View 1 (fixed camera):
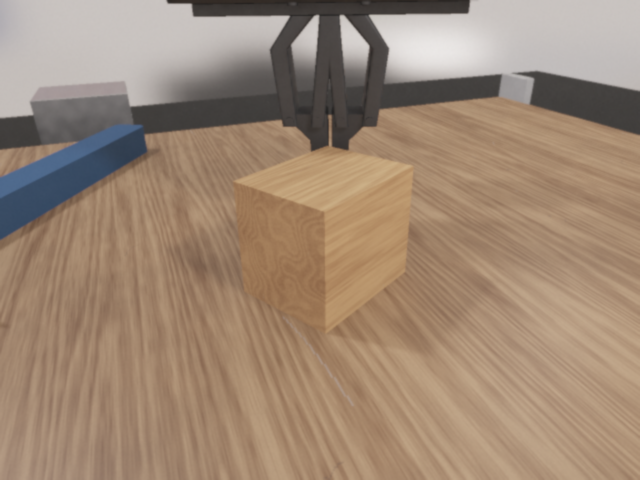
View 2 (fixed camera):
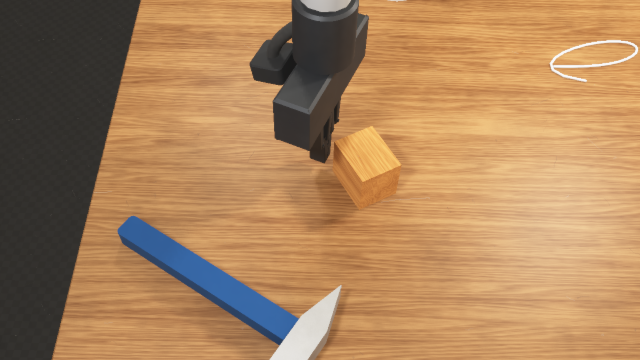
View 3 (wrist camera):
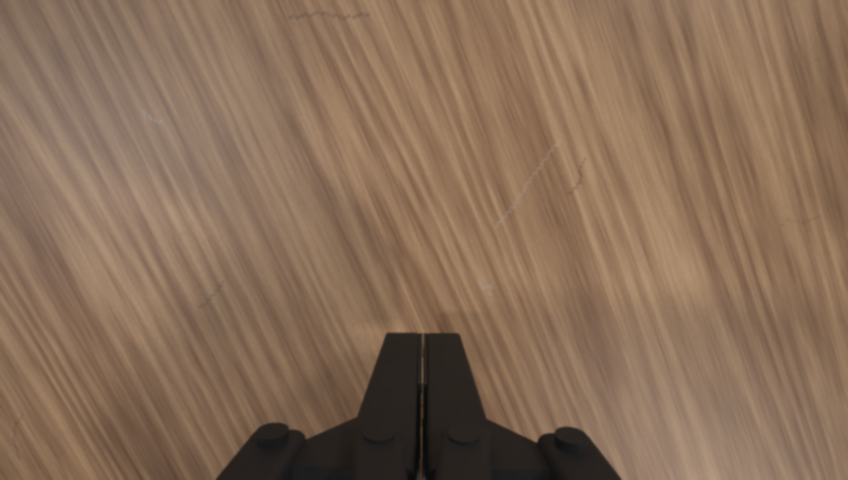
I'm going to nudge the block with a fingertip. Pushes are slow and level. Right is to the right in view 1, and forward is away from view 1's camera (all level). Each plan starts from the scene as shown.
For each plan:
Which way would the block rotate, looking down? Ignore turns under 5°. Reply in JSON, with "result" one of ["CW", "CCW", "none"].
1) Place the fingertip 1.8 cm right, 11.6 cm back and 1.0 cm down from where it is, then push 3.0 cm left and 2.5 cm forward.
{"result": "CW"}
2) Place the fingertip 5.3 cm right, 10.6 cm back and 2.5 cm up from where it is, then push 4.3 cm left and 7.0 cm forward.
{"result": "CCW"}
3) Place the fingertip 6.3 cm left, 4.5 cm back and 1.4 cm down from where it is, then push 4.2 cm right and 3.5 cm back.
{"result": "CCW"}
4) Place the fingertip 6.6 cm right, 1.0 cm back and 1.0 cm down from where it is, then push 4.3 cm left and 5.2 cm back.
{"result": "CW"}
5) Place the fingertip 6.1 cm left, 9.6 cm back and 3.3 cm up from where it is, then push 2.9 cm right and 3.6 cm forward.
{"result": "CW"}
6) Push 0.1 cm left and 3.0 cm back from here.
{"result": "none"}
